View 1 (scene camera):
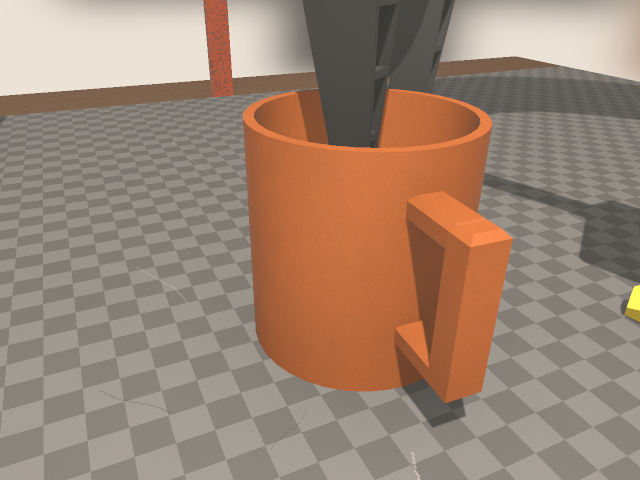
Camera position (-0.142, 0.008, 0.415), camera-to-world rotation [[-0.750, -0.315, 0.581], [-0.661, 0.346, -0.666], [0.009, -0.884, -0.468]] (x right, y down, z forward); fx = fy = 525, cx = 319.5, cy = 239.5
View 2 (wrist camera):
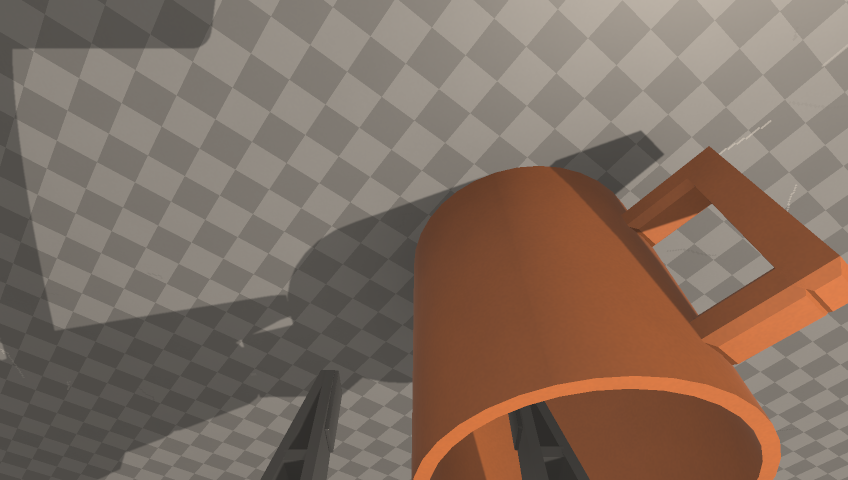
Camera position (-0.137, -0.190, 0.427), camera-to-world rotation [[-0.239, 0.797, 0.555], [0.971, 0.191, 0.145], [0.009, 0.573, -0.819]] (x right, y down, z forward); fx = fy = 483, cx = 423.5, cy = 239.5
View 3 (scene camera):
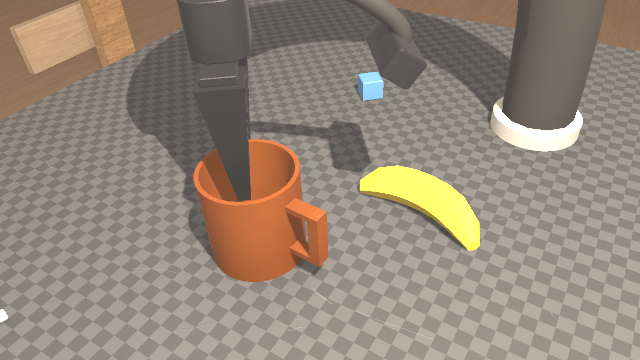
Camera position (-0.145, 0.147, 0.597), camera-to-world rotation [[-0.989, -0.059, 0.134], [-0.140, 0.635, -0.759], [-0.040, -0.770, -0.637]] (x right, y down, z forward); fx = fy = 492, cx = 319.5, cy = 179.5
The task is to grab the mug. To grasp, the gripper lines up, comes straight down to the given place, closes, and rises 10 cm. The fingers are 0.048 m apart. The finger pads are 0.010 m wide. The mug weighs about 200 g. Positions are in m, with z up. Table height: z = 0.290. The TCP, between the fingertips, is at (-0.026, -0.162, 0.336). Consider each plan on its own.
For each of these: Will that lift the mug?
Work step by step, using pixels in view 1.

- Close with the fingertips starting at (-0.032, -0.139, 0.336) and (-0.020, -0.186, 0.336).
Open fingertips: (357, 199) and (399, 162)
Their height above the table: 0.046 m
Way in: clear.
The fingers overlap it by 0.037 m from their tips.
Width at the pads: 0.005 m
Once gripped, the pads press on it about 5° from head-on.
Weight: about 200 g
Center of mass: (366, 250), 0.042 m horizontally from the middle of where it's gripped
The pads can hold that.
Answer: Yes

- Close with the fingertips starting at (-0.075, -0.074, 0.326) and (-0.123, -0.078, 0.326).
Open fingertips: (332, 355) and (520, 445)
Their height above the table: 0.036 m
Way in: clear.
Between the pads: nothing. They close 0.012 m to the side of it.
Answer: No

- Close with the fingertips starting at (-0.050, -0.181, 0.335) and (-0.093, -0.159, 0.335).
Open fingertips: (453, 182) and (536, 231)
Their height above the table: 0.045 m
Way in: clear.
Between the pads: nothing. They close 0.006 m to the side of it.
Answer: No
